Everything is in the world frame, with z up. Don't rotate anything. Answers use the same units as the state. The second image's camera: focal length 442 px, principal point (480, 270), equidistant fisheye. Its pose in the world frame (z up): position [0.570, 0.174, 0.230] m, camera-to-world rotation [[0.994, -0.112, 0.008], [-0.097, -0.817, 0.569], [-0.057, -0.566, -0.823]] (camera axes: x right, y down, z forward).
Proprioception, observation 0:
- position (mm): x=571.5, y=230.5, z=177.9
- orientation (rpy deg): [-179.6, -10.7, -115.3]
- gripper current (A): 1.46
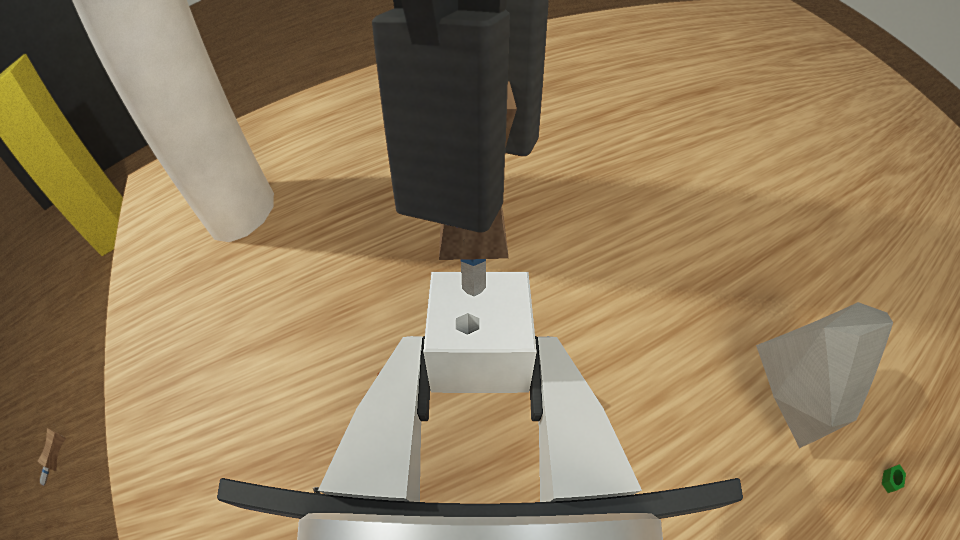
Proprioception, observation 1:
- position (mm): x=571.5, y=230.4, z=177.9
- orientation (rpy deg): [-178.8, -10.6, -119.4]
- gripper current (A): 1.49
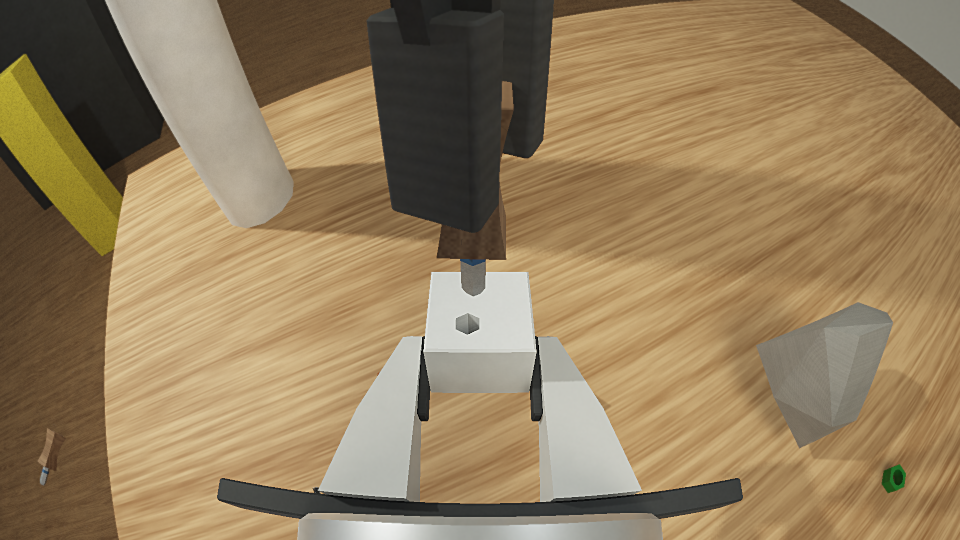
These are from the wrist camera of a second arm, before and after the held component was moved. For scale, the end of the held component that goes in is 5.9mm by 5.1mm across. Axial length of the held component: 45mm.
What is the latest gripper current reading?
1.49 A

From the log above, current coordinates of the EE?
x=571.5, y=230.4, z=177.9

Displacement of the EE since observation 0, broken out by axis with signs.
x=0.0, y=-0.1, z=0.0
